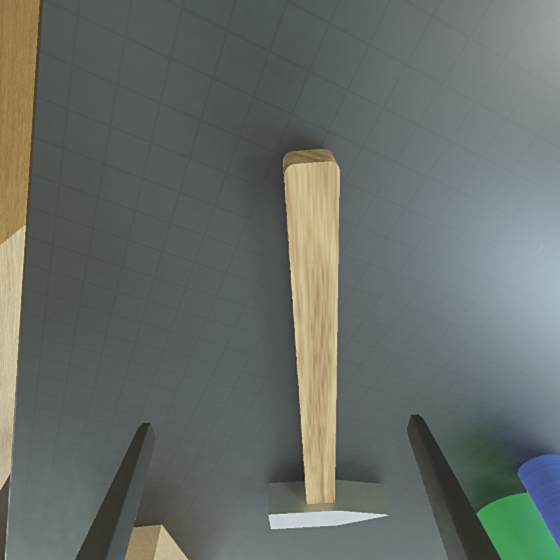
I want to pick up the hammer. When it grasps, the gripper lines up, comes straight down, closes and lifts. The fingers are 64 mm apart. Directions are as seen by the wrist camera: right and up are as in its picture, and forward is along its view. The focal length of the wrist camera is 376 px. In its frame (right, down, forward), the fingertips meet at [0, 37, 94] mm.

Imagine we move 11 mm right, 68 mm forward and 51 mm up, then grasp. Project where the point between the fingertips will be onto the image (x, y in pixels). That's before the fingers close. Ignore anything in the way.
[306, 246]

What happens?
It swings in the fingers, since they grip too far from its center of mass.
